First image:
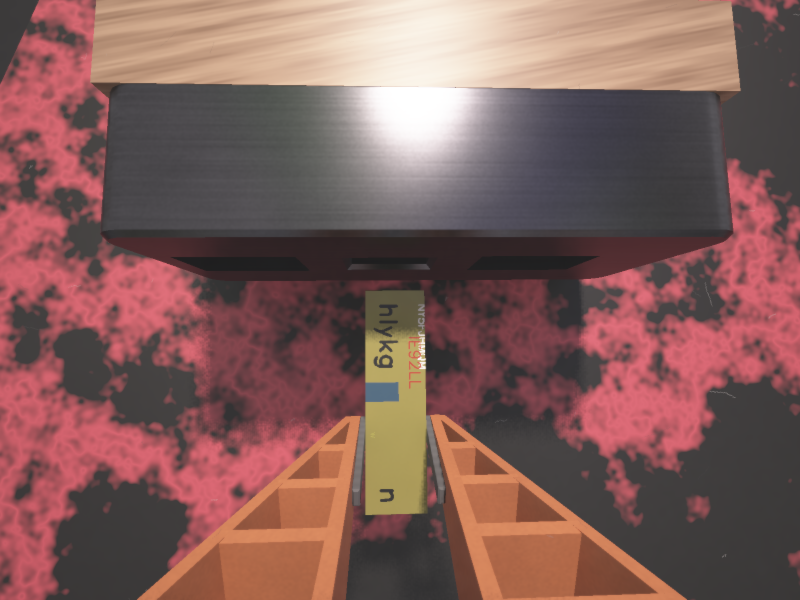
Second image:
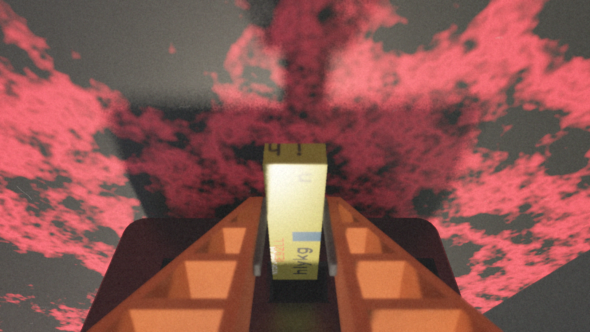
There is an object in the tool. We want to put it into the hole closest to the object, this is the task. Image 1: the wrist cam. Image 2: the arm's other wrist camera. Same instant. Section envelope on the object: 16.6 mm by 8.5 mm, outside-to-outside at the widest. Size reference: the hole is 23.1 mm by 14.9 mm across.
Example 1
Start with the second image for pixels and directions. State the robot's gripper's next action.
It's lined up and straight, so slide it straight in.
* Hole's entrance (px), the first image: (389, 264)
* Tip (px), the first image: (394, 292)
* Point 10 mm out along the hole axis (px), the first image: (389, 298)
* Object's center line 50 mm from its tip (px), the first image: (395, 470)
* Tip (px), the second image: (295, 269)
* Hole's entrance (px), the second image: (298, 281)
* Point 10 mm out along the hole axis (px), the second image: (298, 268)
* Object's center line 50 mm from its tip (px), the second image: (295, 179)
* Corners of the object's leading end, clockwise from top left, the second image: (274, 259), (315, 259), (316, 279), (273, 279)
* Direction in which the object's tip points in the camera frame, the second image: [0.00, 0.72, 0.69]
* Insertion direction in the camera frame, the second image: [0.00, 0.72, 0.69]
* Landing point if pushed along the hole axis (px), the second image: (295, 279)
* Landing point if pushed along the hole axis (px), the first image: (394, 264)

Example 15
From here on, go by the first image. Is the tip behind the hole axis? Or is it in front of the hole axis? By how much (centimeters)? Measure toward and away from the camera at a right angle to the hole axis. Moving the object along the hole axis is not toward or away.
Behind, 0.1 cm
